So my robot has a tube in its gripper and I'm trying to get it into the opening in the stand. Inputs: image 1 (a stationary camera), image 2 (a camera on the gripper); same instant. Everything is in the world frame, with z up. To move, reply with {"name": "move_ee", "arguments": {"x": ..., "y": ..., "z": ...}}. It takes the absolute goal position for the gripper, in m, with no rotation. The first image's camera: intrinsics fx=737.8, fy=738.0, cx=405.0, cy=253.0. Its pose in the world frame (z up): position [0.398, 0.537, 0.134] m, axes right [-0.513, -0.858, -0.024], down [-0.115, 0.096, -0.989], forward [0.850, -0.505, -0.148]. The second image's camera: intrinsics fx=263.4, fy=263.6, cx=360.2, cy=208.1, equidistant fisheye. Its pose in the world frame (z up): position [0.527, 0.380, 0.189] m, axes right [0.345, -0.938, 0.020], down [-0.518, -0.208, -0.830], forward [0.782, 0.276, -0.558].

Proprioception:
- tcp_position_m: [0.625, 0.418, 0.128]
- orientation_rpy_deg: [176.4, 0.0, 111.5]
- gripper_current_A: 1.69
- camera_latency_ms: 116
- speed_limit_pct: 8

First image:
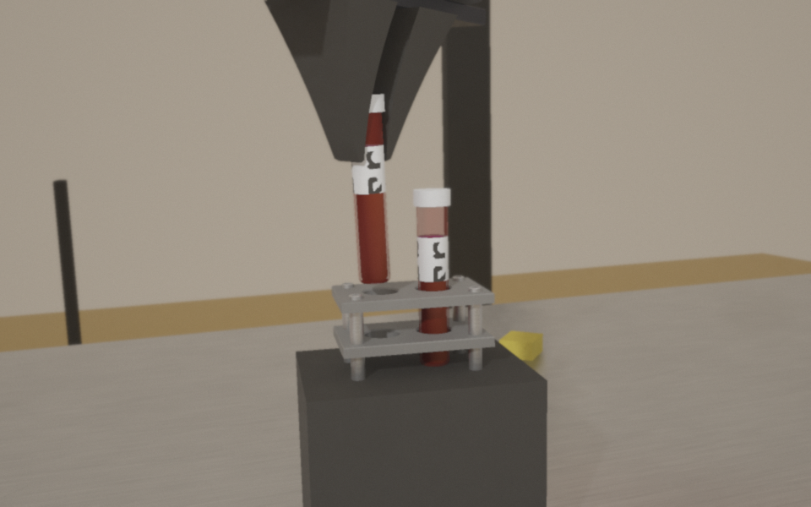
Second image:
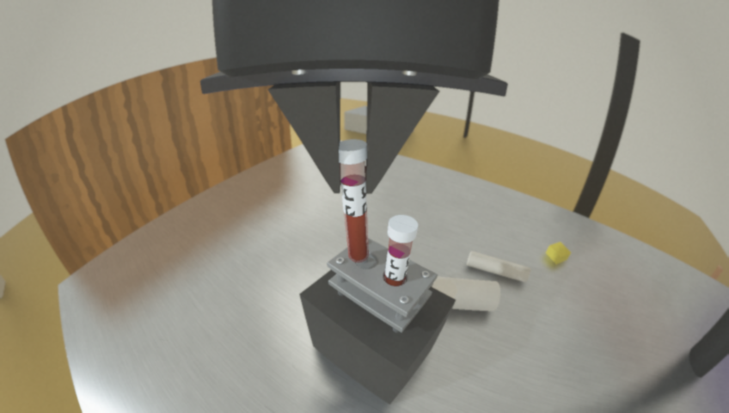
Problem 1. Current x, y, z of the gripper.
[0.625, 0.418, 0.128]
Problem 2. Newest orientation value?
[176.4, 0.0, 111.5]
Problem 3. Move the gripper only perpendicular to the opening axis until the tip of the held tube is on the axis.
{"name": "move_ee", "arguments": {"x": 0.628, "y": 0.414, "z": 0.128}}
